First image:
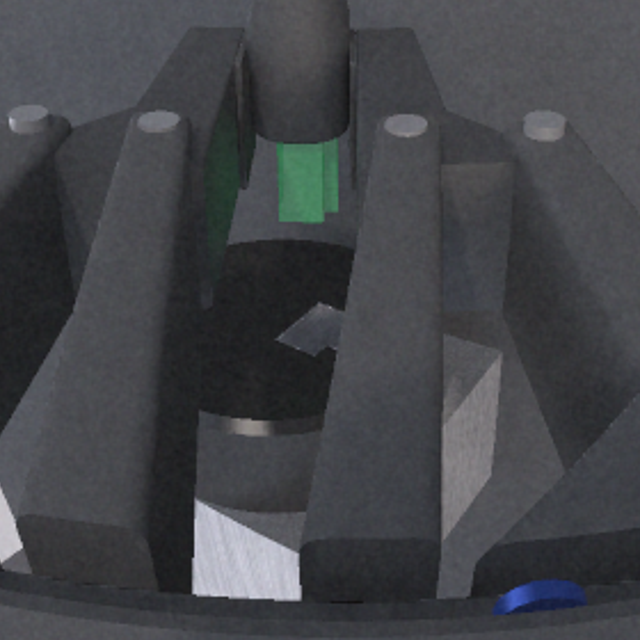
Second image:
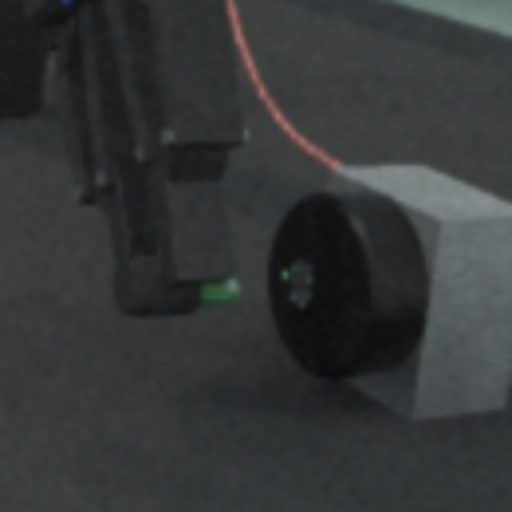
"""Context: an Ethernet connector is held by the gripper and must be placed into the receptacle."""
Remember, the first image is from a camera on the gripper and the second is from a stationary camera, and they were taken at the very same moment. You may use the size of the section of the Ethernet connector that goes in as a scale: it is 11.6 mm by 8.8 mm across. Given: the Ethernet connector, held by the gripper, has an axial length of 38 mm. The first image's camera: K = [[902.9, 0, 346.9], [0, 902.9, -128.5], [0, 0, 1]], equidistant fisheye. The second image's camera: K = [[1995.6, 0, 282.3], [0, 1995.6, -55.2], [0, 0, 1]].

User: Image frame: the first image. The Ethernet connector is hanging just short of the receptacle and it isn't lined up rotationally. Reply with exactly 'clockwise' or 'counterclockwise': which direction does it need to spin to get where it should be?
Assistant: clockwise
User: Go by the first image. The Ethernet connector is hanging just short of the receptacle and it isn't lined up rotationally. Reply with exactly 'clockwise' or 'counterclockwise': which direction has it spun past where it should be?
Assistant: counterclockwise
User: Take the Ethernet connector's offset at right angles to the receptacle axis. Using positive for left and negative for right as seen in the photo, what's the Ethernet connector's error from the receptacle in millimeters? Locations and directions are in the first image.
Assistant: +1.3 mm
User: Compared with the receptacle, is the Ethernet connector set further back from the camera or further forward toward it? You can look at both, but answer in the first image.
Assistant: Further forward
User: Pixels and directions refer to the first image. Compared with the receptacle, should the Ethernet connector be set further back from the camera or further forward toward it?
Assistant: Further back
